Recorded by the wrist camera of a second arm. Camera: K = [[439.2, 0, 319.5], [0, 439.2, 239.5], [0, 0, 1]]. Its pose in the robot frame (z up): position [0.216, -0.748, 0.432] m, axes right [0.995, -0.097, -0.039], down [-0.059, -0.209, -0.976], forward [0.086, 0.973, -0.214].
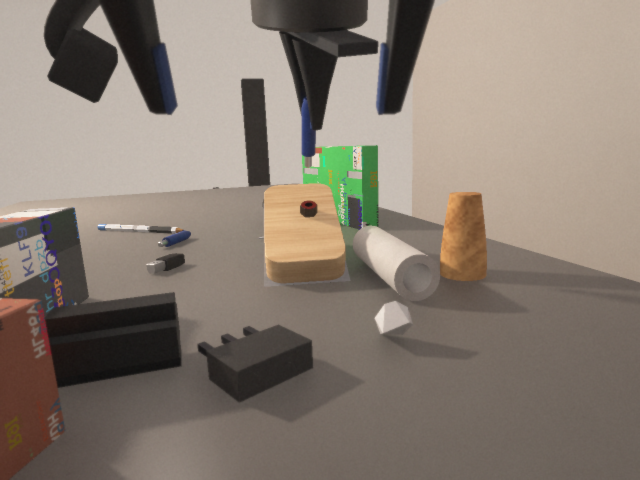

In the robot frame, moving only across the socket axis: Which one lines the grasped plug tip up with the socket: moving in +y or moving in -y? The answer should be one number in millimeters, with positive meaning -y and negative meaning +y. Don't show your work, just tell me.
-1.6
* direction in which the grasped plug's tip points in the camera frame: [-0.03, 0.72, 0.69]
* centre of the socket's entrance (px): (308,204)
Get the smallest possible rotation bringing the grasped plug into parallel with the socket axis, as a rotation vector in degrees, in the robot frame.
[-7, -1, 0]
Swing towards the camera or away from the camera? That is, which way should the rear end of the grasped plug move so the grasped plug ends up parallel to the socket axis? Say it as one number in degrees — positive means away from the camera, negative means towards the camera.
7.1
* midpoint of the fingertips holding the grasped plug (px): (311,125)
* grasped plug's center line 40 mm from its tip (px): (309,115)
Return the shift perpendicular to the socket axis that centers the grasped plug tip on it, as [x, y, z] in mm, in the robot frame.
[0.2, 1.6, 0.7]
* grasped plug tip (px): (308,166)
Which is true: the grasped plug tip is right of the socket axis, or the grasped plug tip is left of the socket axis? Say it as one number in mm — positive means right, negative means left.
-0.1
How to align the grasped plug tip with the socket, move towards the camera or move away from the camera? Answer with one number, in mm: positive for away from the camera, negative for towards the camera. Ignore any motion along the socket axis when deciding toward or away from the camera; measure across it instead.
1.8
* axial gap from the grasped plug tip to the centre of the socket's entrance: 33.6 mm
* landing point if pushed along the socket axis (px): (308,205)
